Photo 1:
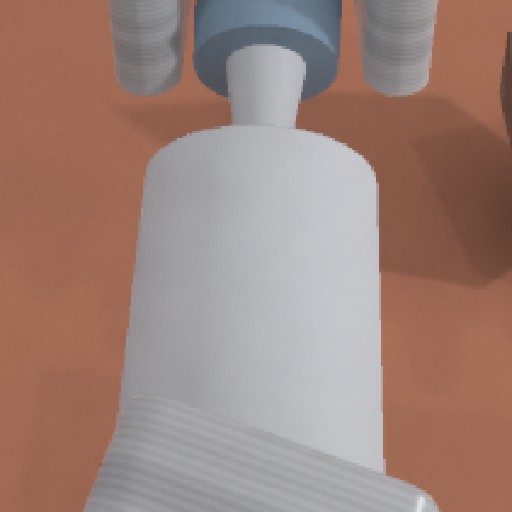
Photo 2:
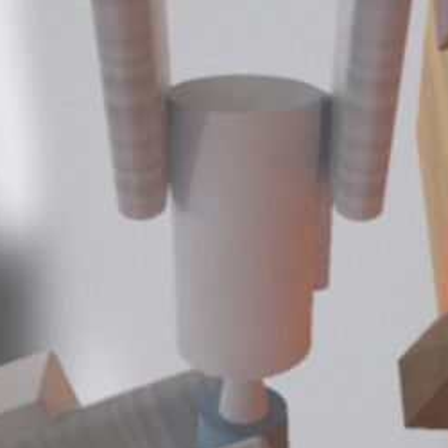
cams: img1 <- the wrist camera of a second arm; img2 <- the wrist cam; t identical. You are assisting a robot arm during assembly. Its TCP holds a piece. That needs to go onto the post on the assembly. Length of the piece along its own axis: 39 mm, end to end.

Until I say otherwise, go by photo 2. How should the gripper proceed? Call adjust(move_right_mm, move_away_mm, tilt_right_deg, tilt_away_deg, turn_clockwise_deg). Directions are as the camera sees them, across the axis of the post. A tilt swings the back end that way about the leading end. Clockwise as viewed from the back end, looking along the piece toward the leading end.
adjust(0.0, 0.0, 0, 0, 0)
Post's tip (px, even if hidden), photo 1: (261, 157)
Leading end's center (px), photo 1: (260, 181)
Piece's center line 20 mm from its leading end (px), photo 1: (251, 409)
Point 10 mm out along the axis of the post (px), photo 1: (257, 260)
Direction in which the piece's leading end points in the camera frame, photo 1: [0.03, -0.82, 0.57]
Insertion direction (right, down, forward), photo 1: [0.03, -0.82, 0.57]
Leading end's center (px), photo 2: (243, 341)
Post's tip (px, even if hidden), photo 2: (243, 355)
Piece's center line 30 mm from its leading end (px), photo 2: (244, 153)
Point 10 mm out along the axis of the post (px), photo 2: (244, 298)
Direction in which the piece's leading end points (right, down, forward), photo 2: [-0.01, 0.92, 0.39]
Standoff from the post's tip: 2.5 mm
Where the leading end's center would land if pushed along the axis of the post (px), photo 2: (243, 355)
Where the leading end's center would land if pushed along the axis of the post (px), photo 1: (261, 157)

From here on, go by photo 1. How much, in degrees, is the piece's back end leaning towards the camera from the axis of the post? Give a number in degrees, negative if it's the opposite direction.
0
